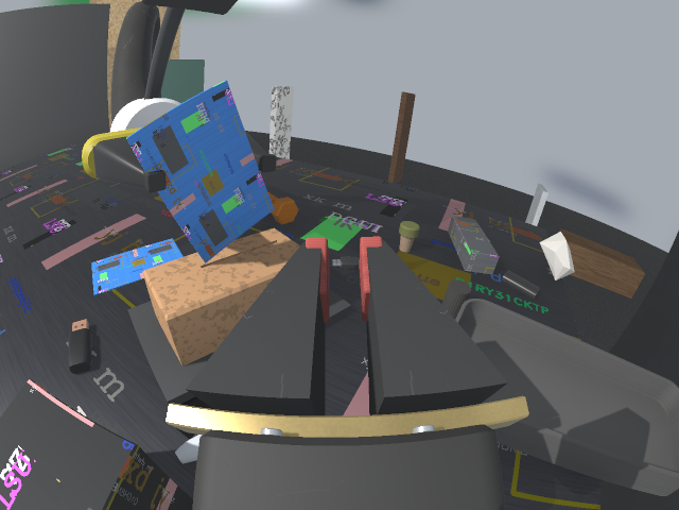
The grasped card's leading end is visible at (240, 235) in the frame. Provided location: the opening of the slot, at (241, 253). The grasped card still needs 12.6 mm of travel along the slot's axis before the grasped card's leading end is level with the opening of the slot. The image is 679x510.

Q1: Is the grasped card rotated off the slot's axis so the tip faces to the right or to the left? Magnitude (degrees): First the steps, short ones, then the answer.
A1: Tip at (240, 235)
50 mm back along its center line: (206, 168)
If it were straight, that would be at (237, 152)
The difference has a component of 31.0 px to the left
At about 1.89 px/mm, that's 31.0 / 1.89 = 16.4 mm
Its upper end leans asin(16.4 / 50) = 19° that way, so its tip points to the right
=> right, 19°

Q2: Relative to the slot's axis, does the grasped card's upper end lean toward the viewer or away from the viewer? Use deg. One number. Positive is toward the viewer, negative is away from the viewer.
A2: 15

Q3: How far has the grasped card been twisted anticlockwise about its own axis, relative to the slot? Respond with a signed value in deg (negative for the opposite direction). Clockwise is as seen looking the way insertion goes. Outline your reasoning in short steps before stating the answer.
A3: Across its tip, its midline runs from (207, 261) to (272, 210)
Matched to the slot, that would run from (206, 261) to (272, 210)
So it's rolled about 1° anticlockwise
=> 1

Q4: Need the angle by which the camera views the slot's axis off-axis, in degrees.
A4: 59°

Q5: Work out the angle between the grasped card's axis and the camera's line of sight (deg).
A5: 51°

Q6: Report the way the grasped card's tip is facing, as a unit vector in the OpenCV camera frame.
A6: [0.15, 0.63, 0.76]

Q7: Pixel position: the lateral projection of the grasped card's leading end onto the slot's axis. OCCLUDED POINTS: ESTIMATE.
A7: (240, 235)

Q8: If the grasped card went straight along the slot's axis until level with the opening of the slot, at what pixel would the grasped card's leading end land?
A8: (241, 253)
